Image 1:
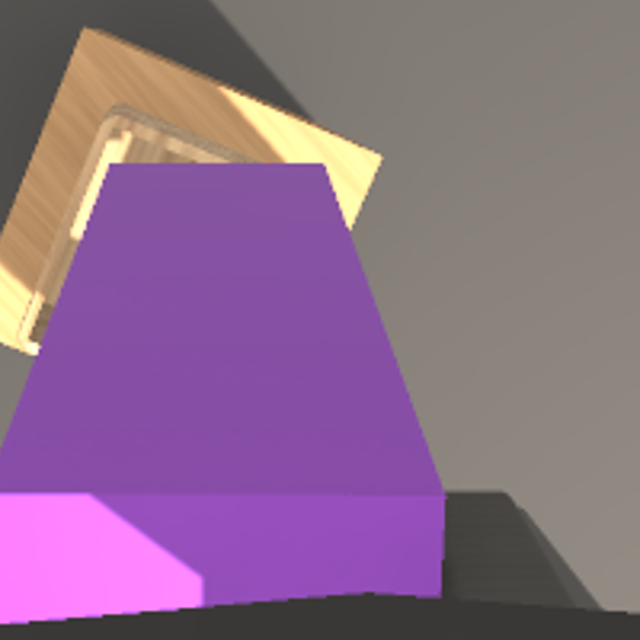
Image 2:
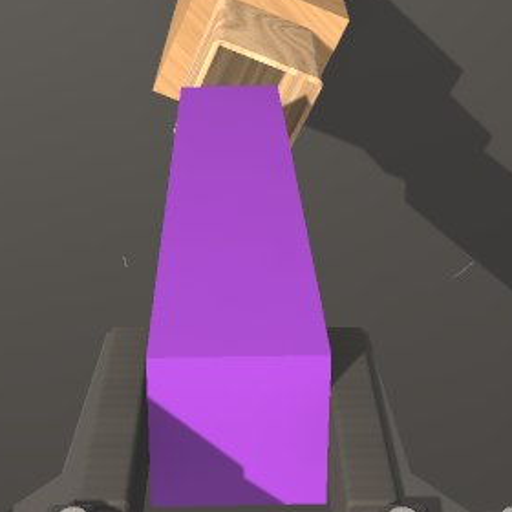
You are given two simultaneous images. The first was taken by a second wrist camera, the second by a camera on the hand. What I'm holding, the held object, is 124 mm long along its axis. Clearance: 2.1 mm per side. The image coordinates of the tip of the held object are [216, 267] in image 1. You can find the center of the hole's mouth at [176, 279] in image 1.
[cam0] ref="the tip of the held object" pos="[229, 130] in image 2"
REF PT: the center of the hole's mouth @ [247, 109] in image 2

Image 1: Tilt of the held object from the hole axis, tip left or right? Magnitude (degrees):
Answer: 3° right
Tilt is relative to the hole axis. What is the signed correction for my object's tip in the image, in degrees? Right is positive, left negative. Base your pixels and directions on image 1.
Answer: -3°
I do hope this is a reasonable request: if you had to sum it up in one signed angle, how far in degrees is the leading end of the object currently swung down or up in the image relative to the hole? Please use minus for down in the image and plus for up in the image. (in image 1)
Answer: +5°
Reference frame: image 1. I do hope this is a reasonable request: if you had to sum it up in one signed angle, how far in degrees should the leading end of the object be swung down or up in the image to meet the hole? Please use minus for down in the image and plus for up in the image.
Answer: -5°
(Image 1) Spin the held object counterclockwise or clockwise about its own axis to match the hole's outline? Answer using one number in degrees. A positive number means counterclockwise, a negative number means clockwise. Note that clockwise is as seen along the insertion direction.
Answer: -23
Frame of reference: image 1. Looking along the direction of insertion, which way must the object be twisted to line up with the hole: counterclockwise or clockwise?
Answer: clockwise
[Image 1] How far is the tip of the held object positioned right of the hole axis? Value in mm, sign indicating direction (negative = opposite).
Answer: 5.5
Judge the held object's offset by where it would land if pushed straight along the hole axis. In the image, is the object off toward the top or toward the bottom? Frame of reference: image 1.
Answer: Top
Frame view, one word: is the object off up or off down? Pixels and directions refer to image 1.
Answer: up
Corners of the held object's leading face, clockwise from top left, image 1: [109, 162], [324, 162], [319, 368], [113, 367]
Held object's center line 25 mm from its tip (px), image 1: [216, 313]
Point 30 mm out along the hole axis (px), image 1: [181, 313]
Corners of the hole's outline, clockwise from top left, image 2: [219, 45], [317, 84], [274, 169], [179, 132]
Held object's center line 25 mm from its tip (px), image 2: [230, 166]
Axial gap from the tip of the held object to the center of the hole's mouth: 9.2 mm
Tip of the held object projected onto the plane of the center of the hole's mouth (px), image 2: [230, 117]
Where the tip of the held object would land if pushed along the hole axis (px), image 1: [213, 258]
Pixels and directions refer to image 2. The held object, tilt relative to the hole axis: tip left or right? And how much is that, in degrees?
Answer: 2° left
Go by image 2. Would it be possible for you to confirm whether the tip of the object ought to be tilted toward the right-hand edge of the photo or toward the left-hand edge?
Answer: It ought to be tilted toward the right-hand edge.
